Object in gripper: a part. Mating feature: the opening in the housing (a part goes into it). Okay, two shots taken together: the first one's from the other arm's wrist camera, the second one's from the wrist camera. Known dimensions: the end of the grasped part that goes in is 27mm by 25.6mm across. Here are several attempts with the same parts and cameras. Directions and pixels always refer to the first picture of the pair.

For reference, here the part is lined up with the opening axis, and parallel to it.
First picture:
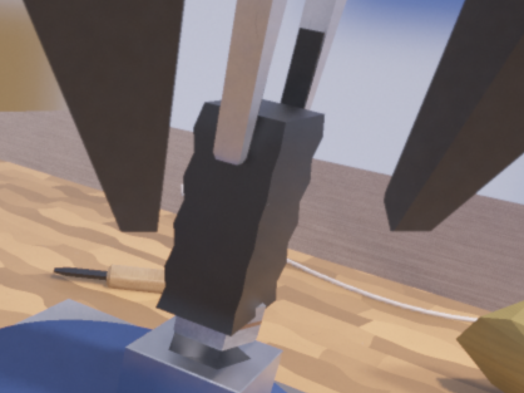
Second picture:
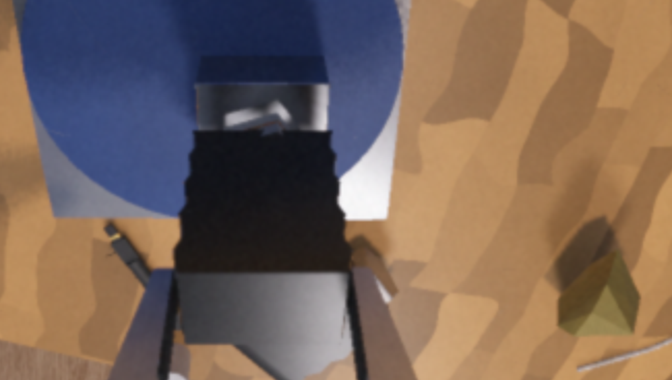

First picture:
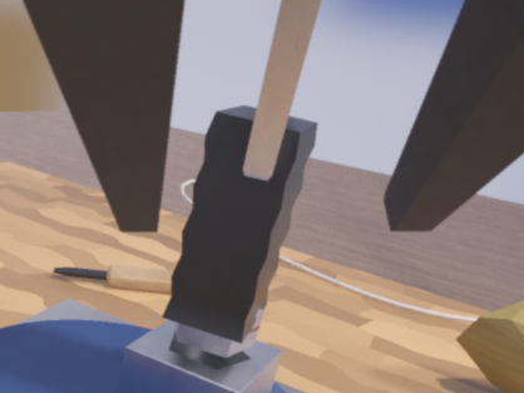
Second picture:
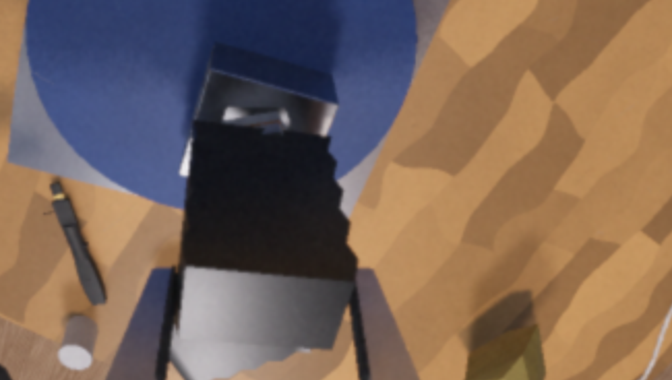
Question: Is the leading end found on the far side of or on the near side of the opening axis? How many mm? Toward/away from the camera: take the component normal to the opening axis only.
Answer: 0 mm
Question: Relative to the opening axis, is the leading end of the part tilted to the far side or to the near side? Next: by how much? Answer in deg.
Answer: 1.9° to the near side

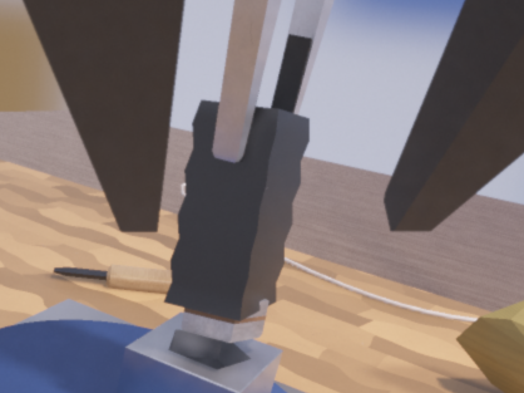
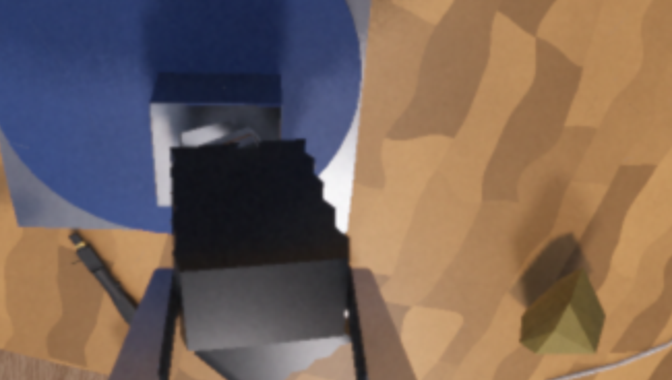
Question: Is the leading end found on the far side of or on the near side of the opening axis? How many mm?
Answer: 6 mm to the far side
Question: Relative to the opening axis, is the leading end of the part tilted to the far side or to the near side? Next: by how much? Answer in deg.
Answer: 9.1° to the near side
